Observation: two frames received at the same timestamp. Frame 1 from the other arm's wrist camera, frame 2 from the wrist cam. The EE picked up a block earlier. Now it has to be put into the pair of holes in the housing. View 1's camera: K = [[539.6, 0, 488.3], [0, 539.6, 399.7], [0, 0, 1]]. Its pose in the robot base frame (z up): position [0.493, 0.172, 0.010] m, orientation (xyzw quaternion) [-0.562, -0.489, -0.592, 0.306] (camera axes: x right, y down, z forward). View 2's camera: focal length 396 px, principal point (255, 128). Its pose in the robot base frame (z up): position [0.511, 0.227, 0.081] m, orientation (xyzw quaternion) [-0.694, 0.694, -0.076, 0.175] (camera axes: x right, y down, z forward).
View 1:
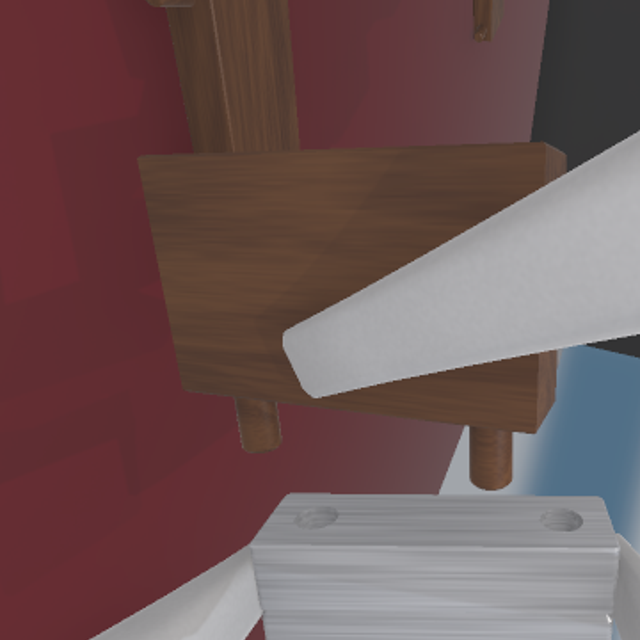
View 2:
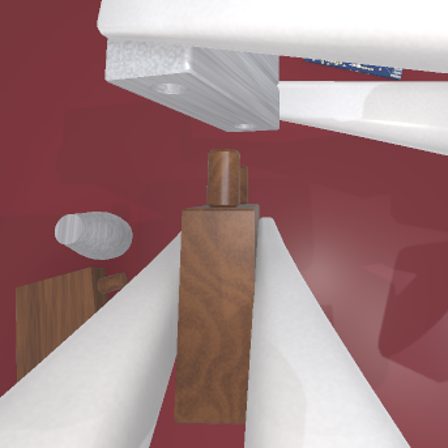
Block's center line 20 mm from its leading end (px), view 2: (231, 239)
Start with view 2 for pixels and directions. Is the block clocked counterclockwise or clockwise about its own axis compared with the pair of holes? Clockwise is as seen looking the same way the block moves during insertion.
Clockwise
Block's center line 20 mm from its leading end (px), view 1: (359, 346)
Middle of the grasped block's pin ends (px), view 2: (232, 160)
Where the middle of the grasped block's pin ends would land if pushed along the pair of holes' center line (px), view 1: (373, 518)
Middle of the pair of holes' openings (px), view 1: (438, 518)
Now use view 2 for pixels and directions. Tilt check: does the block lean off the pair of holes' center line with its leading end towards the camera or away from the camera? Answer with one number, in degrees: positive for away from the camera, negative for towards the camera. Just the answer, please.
0
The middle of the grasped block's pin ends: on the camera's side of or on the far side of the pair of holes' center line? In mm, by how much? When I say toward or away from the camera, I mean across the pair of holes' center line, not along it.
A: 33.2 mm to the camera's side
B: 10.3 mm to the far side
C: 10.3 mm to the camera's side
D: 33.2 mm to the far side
B
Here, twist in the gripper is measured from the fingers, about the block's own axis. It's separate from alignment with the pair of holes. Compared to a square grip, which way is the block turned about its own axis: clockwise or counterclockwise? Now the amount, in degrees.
1° clockwise
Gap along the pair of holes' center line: 10.6 mm
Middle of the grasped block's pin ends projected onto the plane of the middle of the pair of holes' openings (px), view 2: (232, 120)
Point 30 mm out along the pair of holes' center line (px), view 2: (212, 241)
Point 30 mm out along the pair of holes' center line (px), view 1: (432, 350)
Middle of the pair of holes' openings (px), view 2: (214, 111)
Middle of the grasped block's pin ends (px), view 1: (369, 463)
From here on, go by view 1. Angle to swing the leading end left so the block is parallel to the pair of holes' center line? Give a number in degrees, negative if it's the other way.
0
